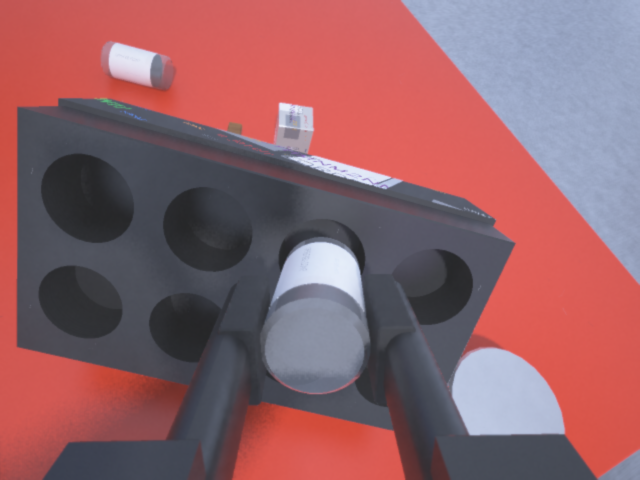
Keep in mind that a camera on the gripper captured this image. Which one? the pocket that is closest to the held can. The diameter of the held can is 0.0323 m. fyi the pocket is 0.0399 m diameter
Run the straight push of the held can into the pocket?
Yes. It's lined up and straight, so slide it straight in.
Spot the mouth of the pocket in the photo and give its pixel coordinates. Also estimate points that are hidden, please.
x=321, y=260
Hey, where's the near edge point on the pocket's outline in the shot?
x=322, y=218
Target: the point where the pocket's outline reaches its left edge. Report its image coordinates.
x=278, y=260
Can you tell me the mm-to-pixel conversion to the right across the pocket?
2.2
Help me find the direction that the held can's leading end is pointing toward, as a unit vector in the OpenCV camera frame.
[0.04, -0.31, 0.95]
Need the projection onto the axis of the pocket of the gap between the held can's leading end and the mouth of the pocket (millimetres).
11.0 mm
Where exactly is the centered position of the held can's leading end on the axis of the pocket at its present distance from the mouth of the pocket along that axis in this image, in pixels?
x=321, y=270
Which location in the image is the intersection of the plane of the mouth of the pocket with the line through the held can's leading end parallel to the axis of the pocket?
x=321, y=261
